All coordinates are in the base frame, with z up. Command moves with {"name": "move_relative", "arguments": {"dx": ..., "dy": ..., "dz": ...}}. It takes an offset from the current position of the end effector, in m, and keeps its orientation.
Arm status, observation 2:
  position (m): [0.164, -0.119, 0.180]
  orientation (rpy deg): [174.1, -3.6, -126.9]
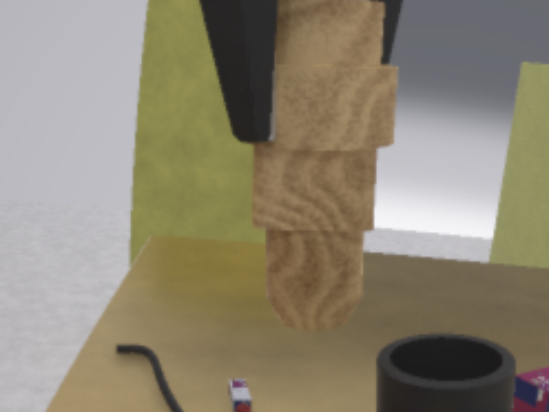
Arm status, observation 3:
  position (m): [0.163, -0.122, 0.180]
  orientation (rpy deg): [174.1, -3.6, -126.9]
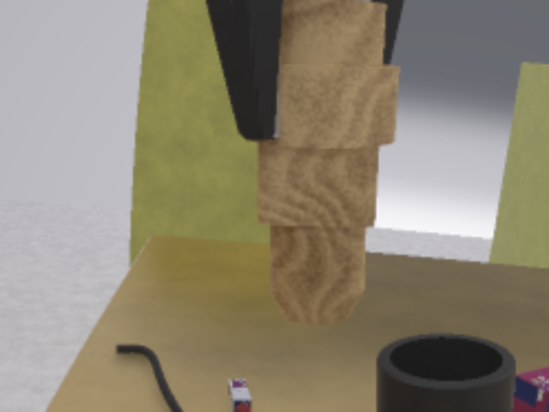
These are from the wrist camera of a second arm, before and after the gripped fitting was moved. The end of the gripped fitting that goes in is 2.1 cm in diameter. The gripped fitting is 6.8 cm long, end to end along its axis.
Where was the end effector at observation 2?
[0.164, -0.119, 0.180]
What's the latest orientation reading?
[174.1, -3.6, -126.9]
